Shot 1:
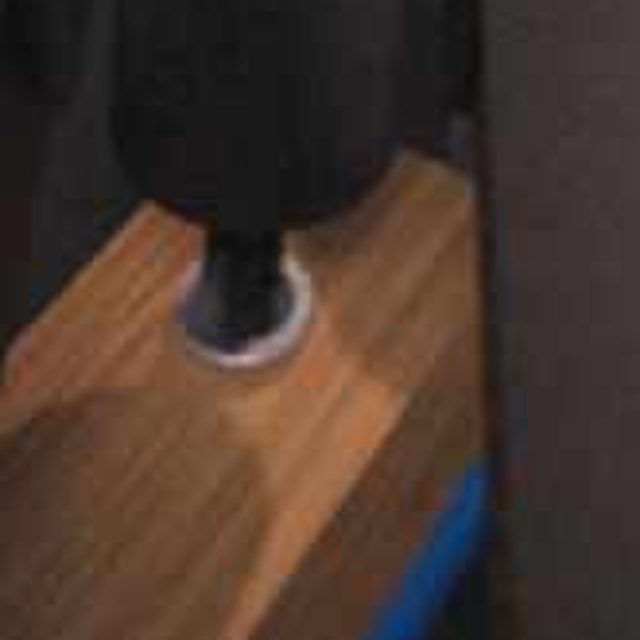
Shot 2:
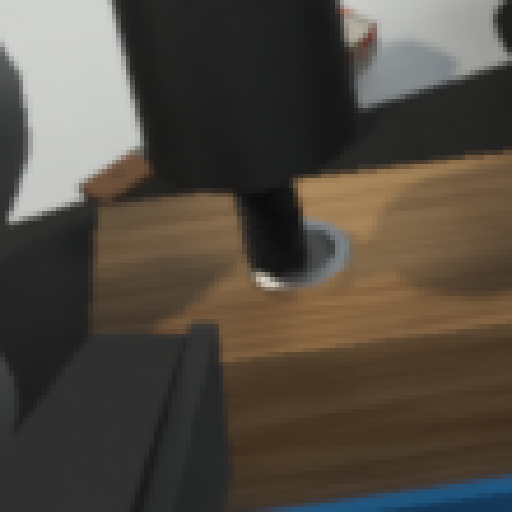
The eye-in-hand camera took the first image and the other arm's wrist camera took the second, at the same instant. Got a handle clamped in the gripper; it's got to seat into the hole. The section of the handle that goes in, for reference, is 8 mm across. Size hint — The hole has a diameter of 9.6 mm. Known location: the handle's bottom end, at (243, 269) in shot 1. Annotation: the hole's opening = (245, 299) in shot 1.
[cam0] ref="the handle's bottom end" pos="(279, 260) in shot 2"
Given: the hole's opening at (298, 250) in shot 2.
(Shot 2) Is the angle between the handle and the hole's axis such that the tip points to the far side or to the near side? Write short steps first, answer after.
Tip at (279, 260)
30 mm back along its center line: (237, 53)
If it were straight, that would be at (245, 60)
The difference has a component of 8.7 px to the far side
At about 4.67 px/mm, that's 8.7 / 4.67 = 1.9 mm
Its back end leans asin(1.9 / 30) = 4° that way, so its tip points to the near side
Answer: near side
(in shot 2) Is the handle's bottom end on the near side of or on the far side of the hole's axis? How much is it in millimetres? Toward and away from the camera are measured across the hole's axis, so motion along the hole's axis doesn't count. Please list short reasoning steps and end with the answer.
Shot 2: tip at (279, 260), hole at (298, 250)
Shot 1: tip at (243, 269), hole at (245, 299)
Let g be the gap along the axis, d the offset away from shot 2's camera, and s the offset to the right in shot 2
s ≈ -2.5 mm
In shot 2 it looks -0.8 mm out along the axis: 0.79 g + 0.62 d = -0.8
In shot 1 it looks 2.6 mm out along the axis: 0.65 g - 0.4 d - 0.64 s = 2.6
Solving: g = 0.4 mm, d = -1.8 mm
Answer: 1.8 mm to the near side
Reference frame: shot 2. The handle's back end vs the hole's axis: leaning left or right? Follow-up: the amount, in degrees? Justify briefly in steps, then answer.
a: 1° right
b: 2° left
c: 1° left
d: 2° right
Tip at (279, 260)
30 mm back along its center line: (237, 53)
If it were straight, that would be at (245, 60)
The difference has a component of 6.8 px left
At about 8.6 px/mm, that's 6.8 / 8.6 = 0.8 mm
Its back end leans asin(0.8 / 30) = 2° that way, so its tip points right
Answer: b
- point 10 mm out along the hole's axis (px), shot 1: (243, 221)
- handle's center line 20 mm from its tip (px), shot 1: (255, 112)
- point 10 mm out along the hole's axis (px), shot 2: (287, 187)
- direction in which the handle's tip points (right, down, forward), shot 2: [0.10, 0.85, 0.52]
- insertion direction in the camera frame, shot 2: [0.06, 0.82, 0.57]
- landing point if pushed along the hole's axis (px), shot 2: (279, 262)
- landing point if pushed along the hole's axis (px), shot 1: (243, 272)
